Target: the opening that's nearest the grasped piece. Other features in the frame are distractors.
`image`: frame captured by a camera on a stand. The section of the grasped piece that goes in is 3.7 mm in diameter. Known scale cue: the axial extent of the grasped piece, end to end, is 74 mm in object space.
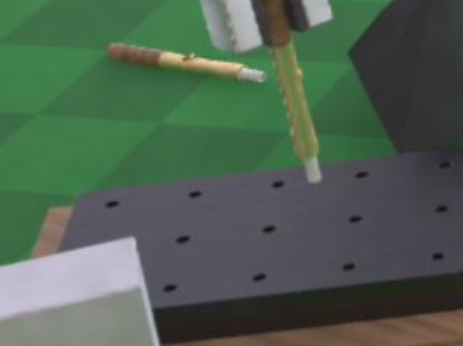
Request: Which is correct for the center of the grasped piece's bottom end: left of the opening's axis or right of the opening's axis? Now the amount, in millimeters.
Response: Left, 4.7 mm
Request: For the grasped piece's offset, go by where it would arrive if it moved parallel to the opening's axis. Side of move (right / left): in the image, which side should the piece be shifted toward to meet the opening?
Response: Right
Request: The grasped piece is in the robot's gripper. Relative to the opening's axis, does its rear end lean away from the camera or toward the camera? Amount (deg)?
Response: Toward, 7 degrees
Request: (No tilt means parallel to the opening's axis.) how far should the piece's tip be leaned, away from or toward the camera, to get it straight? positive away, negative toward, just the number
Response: -7°
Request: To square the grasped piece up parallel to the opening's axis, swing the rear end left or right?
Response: Right
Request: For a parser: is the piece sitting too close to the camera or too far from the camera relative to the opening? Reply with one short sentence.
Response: It is too far from the camera.
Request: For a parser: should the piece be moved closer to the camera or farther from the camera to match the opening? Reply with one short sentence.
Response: It should be moved closer to the camera.
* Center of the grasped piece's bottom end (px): x=314, y=179
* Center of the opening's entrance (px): x=348, y=266
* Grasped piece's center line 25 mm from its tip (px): x=296, y=108
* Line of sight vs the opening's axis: 60 degrees
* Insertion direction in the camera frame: [0.11, 0.91, 0.40]
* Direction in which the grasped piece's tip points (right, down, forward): [0.13, 0.85, 0.52]
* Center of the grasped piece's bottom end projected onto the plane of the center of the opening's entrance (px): x=331, y=266
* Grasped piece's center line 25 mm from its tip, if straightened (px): x=299, y=101
